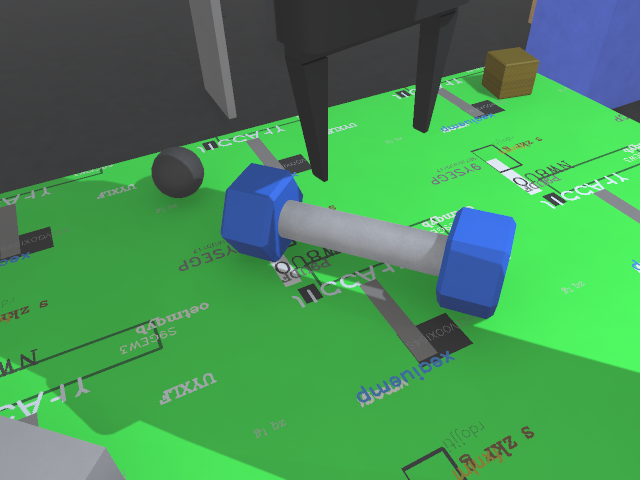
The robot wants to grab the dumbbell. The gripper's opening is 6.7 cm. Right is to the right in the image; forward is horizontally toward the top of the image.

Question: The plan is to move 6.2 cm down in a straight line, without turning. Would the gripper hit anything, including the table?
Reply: No.
